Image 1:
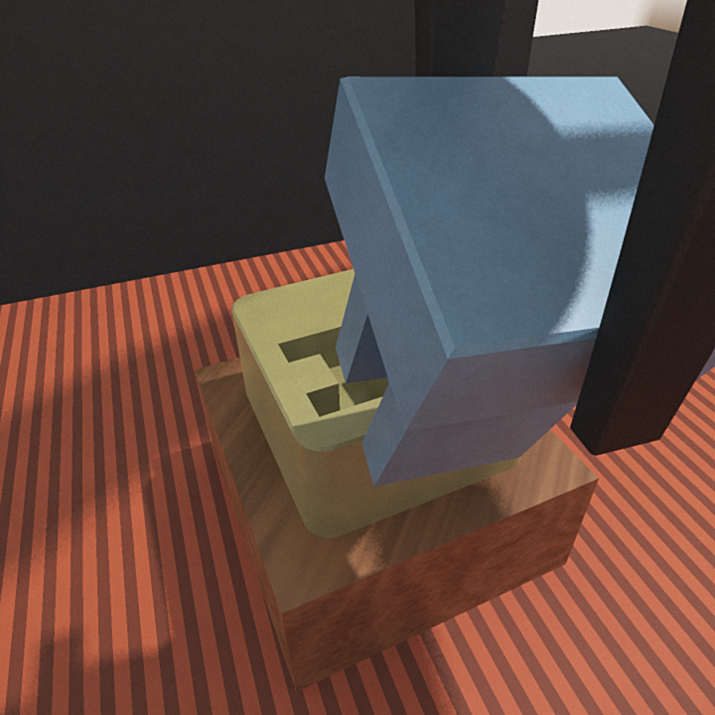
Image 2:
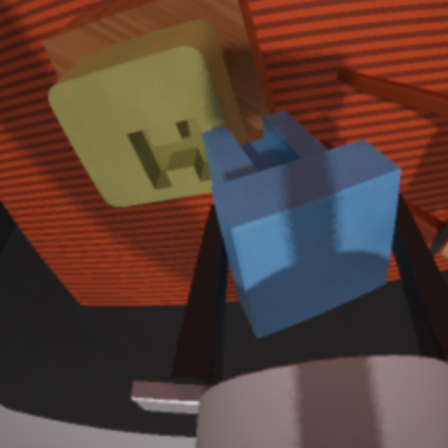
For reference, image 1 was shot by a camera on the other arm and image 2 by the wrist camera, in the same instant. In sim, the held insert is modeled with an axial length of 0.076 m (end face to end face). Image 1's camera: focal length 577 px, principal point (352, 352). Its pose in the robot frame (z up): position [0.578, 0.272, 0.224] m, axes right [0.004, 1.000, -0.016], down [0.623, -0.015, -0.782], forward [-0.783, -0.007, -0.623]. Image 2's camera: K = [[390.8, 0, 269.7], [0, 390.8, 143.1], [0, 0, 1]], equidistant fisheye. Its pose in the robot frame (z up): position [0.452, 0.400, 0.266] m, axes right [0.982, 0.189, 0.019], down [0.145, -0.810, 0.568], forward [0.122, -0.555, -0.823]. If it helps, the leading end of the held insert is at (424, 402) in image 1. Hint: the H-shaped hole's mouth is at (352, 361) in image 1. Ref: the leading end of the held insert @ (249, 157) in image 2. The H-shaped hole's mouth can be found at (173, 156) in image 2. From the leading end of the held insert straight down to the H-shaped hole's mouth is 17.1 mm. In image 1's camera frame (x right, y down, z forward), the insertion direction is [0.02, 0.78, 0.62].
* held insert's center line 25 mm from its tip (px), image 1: (453, 353)
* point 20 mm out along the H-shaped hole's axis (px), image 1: (351, 312)
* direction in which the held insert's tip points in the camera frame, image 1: [-0.16, 0.52, 0.84]
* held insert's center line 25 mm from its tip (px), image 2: (268, 184)
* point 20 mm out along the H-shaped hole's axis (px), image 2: (166, 180)
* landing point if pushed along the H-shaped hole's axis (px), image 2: (250, 137)
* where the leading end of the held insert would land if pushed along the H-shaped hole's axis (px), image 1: (420, 445)
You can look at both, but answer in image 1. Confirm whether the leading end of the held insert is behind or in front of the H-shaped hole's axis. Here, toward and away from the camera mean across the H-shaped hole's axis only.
in front
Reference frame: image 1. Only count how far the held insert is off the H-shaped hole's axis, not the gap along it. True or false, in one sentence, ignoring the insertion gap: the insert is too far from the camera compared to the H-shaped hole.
False, it is not too far from the camera.
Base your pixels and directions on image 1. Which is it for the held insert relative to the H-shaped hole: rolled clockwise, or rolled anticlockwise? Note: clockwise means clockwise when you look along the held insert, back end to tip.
clockwise
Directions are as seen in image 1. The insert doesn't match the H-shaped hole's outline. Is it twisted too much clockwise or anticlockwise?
clockwise
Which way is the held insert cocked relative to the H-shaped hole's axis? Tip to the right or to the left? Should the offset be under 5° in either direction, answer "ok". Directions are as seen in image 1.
left
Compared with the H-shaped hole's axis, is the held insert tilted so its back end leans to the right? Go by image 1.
yes
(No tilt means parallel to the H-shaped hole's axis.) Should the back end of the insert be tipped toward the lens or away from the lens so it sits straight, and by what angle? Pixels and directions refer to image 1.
Away from the lens, 19°
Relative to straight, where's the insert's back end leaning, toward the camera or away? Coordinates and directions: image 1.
It's leaning toward the camera.
